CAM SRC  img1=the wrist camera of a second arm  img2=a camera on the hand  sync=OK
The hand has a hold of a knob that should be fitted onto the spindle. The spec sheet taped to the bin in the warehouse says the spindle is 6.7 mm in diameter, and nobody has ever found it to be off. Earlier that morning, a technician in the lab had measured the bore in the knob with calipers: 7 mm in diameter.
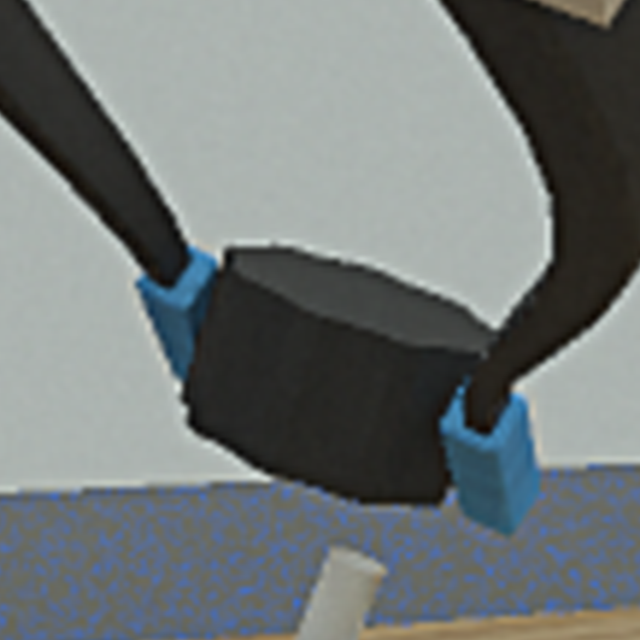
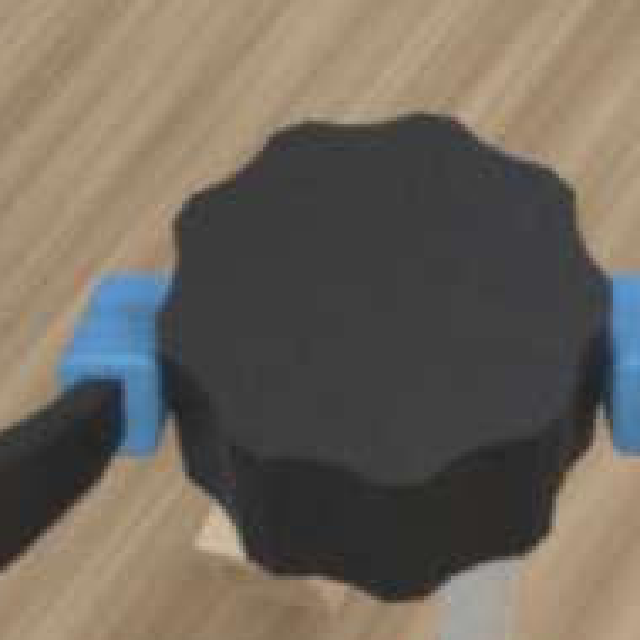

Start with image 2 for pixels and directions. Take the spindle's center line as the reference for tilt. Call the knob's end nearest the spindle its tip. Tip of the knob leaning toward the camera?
No
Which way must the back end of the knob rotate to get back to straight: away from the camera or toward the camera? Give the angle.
Away from the camera, 3.6°
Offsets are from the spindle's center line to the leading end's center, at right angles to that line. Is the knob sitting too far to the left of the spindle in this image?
Yes
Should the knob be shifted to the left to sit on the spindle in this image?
No
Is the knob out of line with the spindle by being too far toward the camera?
Yes
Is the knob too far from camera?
No
